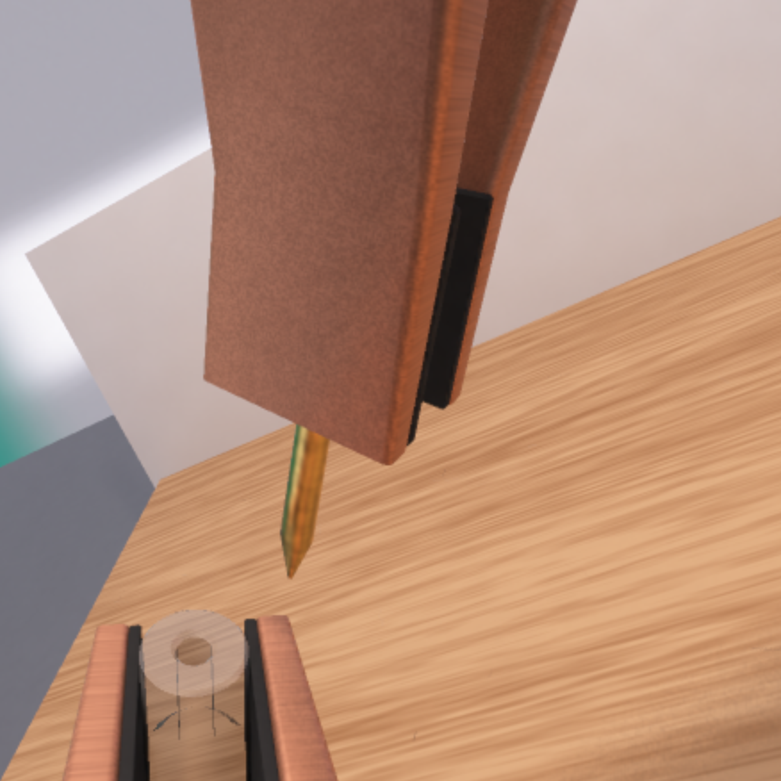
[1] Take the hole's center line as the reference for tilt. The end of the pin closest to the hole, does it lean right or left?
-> It leans left.
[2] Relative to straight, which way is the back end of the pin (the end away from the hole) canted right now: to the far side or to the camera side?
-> Camera side
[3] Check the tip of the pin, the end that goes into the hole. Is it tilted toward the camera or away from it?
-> Away from it
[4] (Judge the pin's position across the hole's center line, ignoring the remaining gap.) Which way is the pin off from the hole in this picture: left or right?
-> right
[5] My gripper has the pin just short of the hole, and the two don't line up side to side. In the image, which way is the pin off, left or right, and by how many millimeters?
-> Right, 11.2 mm
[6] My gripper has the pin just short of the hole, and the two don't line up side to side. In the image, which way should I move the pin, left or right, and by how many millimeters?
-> Left, 11.2 mm
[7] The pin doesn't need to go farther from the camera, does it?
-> No, it doesn't.
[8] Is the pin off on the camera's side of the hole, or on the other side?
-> the other side
